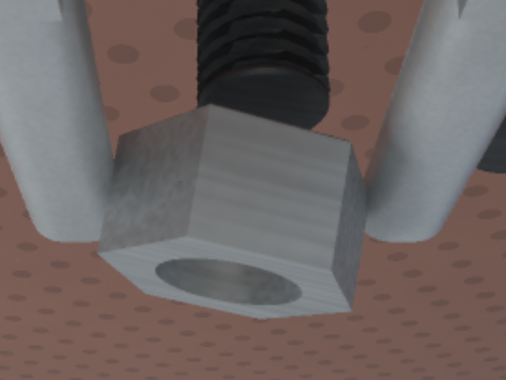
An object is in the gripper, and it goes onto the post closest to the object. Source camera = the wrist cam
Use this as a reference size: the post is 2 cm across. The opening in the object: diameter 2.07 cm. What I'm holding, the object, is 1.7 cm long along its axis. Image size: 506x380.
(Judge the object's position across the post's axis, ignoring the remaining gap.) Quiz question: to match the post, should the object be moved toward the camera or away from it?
Away from it

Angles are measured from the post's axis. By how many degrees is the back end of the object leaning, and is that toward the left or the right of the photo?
10°, toward the left.

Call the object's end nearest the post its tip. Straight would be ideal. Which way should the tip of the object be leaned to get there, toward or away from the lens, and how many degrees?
Away from the lens, 6°

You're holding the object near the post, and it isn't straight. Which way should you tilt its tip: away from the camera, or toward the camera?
away

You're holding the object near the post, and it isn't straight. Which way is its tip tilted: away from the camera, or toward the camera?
toward

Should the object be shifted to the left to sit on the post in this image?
No

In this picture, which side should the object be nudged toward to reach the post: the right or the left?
It should be nudged toward the right.

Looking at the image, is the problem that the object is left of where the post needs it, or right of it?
It's left of it.
